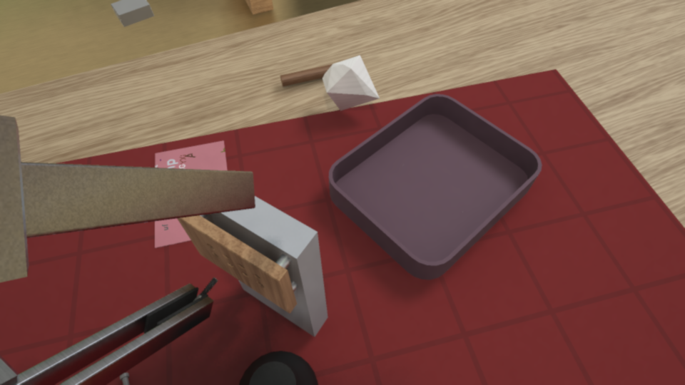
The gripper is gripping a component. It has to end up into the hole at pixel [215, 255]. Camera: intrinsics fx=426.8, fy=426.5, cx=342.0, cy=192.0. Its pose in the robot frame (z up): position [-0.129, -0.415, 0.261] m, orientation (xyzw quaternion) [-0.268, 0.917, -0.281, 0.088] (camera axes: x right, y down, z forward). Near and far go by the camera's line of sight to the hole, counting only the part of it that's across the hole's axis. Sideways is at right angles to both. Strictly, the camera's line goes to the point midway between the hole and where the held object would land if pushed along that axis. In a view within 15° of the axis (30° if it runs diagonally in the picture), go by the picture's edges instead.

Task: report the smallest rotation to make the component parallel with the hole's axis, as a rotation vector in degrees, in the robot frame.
[4, 0, 1]
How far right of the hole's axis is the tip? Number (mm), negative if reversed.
+6.9
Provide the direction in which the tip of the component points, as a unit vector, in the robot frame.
[-0.01, -1.00, 0.07]
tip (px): (215, 278)
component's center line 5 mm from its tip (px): (208, 288)
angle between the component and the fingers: 40°
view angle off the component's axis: 85°
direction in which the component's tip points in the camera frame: [0.55, -0.73, 0.40]
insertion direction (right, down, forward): [0.54, -0.70, 0.47]
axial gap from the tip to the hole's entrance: 7.2 mm
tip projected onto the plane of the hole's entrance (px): (226, 266)
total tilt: 4°
